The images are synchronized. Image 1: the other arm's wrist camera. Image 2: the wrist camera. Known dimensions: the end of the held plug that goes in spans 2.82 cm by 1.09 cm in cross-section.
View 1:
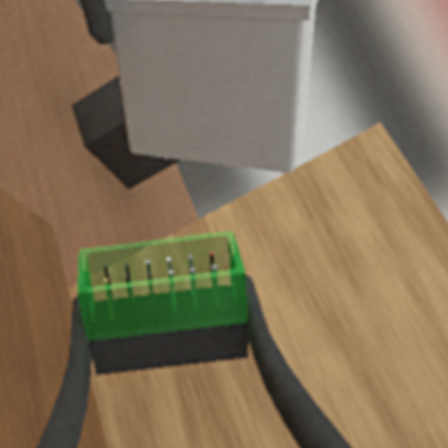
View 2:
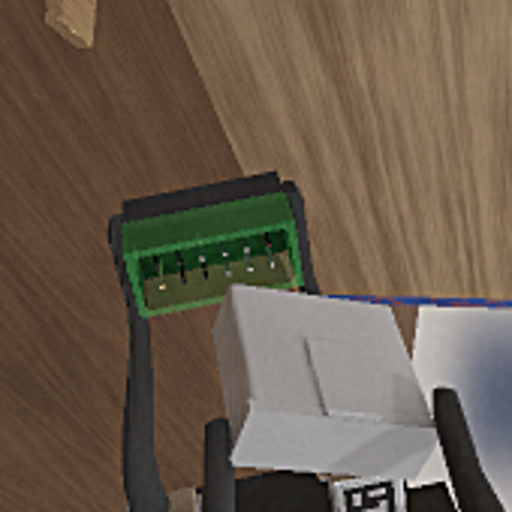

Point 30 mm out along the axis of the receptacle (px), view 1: (140, 116)
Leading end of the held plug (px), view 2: (302, 319)
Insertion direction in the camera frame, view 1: [0.13, 0.81, 0.57]
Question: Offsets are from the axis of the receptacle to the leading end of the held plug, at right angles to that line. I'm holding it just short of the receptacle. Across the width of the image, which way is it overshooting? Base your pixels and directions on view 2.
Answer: To the right.
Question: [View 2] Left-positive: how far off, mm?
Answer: -12.3 mm
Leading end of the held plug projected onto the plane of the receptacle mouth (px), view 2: (281, 253)
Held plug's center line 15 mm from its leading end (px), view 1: (213, 65)
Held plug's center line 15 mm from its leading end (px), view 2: (320, 383)
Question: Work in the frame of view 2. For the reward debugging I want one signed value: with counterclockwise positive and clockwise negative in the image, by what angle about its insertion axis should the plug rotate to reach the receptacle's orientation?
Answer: 25°
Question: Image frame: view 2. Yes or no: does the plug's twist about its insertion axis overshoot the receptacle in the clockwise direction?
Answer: Yes
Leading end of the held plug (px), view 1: (215, 145)
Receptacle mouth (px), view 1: (158, 260)
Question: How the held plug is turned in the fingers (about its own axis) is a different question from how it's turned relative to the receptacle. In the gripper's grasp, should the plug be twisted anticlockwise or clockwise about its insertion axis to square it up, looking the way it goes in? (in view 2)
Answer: Anticlockwise
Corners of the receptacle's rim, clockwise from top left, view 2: (132, 259), (288, 228), (296, 280), (146, 311)
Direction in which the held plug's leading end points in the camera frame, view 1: [0.13, 0.71, 0.69]
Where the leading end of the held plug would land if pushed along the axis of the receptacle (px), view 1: (221, 250)
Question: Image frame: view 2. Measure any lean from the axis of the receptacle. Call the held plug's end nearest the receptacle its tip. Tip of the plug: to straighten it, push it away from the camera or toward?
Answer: Away
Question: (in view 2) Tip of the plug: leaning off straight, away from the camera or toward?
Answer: Toward
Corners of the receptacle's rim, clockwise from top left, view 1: (85, 252), (227, 235), (237, 269), (84, 287)
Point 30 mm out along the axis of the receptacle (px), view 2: (234, 363)
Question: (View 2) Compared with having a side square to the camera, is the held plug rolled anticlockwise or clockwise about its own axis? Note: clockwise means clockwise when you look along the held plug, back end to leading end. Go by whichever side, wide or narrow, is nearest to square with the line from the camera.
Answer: Clockwise
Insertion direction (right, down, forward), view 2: [-0.14, -0.57, 0.81]
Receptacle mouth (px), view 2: (216, 270)
